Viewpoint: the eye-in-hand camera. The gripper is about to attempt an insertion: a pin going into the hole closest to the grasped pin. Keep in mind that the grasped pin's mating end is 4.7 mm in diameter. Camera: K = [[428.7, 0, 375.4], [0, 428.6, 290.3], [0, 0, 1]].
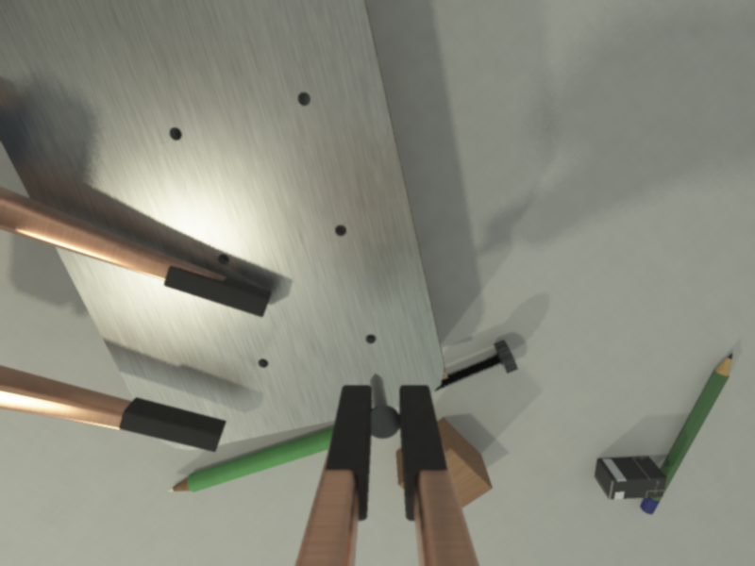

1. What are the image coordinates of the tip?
(375, 373)

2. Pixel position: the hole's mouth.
(370, 339)

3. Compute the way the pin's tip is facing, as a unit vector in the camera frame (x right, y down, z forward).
[-0.06, -0.20, 0.98]

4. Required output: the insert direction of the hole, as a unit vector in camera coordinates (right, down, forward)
[-0.01, -0.34, 0.94]

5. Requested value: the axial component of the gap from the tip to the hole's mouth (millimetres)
41.1 mm

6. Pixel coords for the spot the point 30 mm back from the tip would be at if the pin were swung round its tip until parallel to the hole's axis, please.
(375, 424)

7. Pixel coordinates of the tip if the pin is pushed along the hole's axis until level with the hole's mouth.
(374, 327)

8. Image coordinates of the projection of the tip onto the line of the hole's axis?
(370, 387)

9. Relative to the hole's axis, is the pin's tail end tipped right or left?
right

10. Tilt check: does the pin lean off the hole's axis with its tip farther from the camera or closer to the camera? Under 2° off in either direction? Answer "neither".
farther

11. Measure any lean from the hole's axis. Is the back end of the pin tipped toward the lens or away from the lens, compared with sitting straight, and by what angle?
Toward the lens, 8.6°

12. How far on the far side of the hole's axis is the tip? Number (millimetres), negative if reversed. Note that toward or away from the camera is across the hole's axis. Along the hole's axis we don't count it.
-5.8

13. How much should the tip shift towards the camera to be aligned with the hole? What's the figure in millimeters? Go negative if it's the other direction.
-5.8
